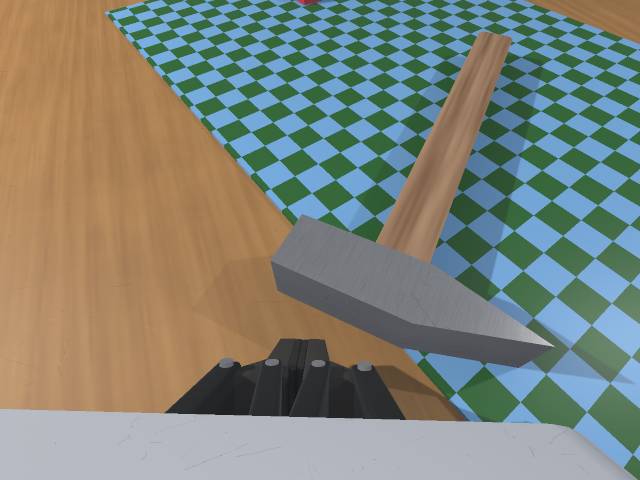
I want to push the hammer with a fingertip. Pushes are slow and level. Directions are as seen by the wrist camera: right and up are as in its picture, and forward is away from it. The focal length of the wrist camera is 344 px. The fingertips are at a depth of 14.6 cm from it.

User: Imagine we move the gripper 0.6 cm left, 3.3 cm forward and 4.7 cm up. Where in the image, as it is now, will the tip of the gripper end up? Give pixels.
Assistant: (294, 246)

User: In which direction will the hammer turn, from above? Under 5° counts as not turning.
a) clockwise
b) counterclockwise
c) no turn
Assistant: a
